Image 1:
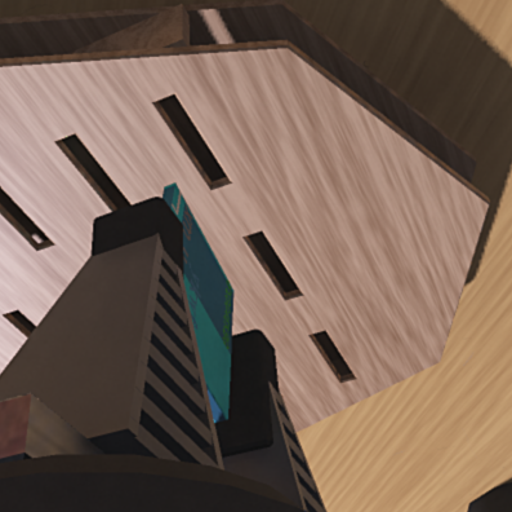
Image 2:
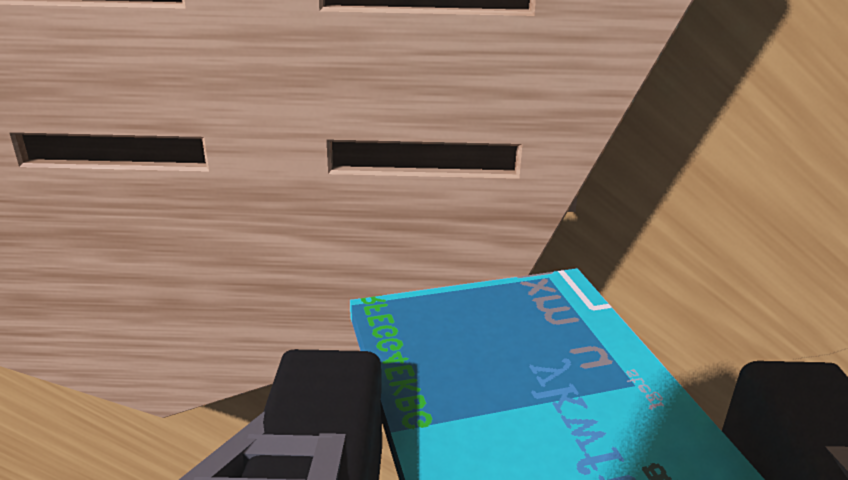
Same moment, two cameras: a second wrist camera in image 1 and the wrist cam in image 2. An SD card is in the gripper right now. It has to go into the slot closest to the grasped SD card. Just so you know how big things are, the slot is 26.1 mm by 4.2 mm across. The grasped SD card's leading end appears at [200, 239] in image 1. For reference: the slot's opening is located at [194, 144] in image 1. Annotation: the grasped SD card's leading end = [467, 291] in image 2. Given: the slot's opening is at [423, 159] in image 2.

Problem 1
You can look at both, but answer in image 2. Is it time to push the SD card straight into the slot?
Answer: Not yet. Swing the SD card's back end 16° left and 3° closer to the camera, pivoting on its leading end. Move the SD card 4.8 mm left and 3.0 mm closer to the camera. Then guide it straight in.
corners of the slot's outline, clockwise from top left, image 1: [154, 103], [174, 95], [230, 182], [212, 188]
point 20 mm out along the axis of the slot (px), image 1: [196, 219]
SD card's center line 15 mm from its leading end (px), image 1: [194, 292]
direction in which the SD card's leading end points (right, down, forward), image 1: [0.10, -0.56, 0.82]
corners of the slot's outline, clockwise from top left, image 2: [329, 142], [518, 147], [516, 175], [331, 171]
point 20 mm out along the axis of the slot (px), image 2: [420, 222]
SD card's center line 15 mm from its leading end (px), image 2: [526, 391]
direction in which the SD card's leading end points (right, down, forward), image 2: [-0.27, -0.48, 0.83]
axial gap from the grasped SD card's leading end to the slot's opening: 29.8 mm
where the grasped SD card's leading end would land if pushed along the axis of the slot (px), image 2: [458, 178]
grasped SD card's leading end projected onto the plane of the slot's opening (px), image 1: [196, 123]

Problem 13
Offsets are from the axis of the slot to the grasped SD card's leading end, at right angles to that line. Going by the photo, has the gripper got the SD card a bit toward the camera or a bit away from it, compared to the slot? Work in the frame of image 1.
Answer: A bit toward the camera, 5.6 mm.
